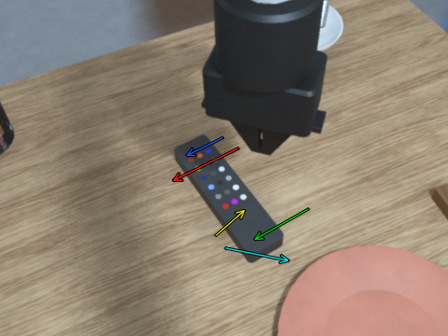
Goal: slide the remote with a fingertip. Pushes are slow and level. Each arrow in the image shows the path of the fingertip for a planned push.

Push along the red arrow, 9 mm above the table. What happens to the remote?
It slides, and turns counterclockwise by about 40° (seen from above).

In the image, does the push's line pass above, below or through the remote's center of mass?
Above it

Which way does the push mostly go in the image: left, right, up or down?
left
